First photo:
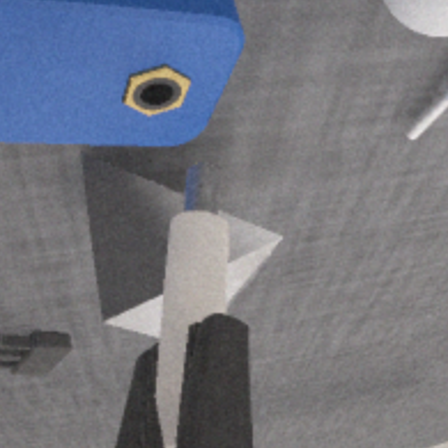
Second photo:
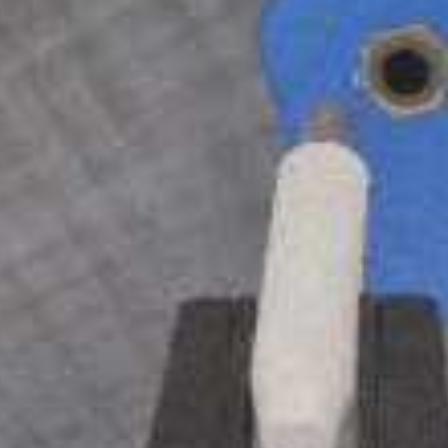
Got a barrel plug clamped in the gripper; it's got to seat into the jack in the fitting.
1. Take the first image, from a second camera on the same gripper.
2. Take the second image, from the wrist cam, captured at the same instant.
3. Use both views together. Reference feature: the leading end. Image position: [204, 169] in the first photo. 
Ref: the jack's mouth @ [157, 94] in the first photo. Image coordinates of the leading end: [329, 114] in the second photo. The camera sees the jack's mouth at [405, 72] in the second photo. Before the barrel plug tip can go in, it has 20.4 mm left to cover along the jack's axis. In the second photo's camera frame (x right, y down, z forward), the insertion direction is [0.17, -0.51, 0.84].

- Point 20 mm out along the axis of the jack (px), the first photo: [175, 185]
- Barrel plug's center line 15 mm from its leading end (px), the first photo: [198, 249]
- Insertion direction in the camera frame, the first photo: [-0.31, -0.78, 0.55]
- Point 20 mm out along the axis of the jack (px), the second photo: [385, 132]
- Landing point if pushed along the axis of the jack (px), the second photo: [356, 55]
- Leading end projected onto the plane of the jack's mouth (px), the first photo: [182, 75]
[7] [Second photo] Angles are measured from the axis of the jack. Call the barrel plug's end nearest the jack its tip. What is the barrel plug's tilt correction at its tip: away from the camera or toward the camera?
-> The tip needs 12° away from the camera.
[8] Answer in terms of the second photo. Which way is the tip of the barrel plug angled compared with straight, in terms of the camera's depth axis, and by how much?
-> Toward the camera, 12°
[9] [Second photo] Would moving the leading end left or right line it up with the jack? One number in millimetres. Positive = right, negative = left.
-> +6.3
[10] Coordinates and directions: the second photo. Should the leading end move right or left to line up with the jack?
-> Right
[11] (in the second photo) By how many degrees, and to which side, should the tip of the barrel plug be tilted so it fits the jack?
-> 10° to the right
